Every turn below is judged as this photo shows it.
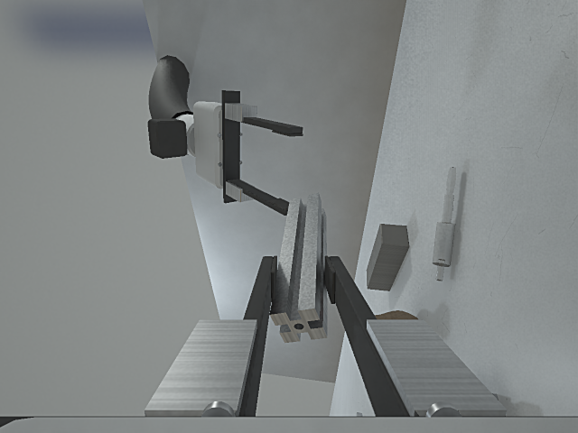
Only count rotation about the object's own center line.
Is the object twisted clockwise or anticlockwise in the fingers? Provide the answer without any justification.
anticlockwise

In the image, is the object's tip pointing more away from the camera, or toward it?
away
